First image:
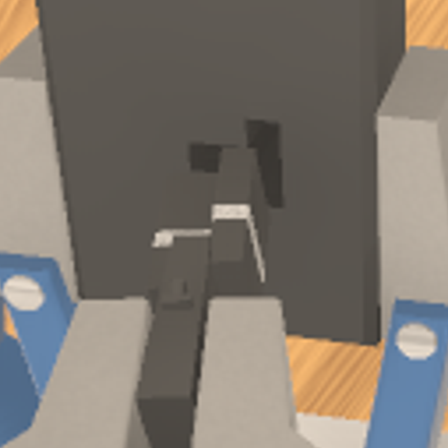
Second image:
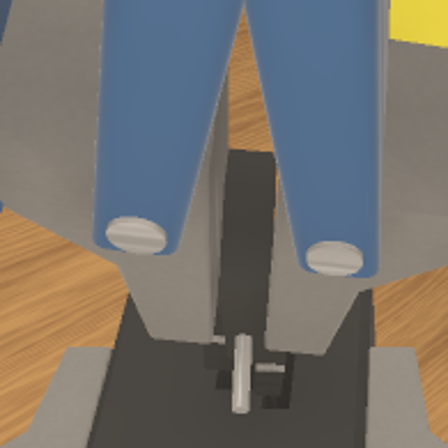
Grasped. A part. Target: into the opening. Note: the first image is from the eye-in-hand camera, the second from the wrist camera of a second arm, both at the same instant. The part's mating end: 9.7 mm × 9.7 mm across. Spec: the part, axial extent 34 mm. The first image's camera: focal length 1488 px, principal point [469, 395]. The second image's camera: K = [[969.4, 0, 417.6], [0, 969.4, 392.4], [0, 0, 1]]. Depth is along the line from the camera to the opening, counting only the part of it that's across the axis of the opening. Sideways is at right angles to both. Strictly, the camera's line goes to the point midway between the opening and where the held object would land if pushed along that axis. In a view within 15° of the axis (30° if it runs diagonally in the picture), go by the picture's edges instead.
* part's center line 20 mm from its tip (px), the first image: [195, 332]
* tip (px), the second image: [243, 361]
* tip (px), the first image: [215, 182]
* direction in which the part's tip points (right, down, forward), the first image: [-0.01, -0.80, 0.61]
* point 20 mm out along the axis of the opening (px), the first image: [172, 256]
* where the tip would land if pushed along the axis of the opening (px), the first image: [227, 164]
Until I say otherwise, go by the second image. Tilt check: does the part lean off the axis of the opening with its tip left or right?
left
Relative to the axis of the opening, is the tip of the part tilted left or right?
left
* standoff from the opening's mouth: 4.2 mm
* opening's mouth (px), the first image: [235, 161]
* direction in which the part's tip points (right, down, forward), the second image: [-0.18, 0.39, 0.91]
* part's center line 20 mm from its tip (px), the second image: [246, 285]
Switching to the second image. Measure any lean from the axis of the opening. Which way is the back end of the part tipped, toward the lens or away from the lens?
Toward the lens
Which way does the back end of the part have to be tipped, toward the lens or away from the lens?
Away from the lens
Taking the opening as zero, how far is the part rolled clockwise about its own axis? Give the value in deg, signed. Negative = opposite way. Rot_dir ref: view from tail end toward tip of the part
-3.1
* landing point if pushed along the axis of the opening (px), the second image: [247, 382]
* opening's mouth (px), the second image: [254, 379]
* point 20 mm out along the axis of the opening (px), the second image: [232, 267]
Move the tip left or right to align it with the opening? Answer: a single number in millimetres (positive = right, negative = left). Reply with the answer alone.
0.9
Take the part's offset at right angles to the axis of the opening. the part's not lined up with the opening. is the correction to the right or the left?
to the right
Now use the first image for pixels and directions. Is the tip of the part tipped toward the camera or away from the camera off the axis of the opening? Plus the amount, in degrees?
8.9° toward
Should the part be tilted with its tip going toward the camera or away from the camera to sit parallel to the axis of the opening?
away
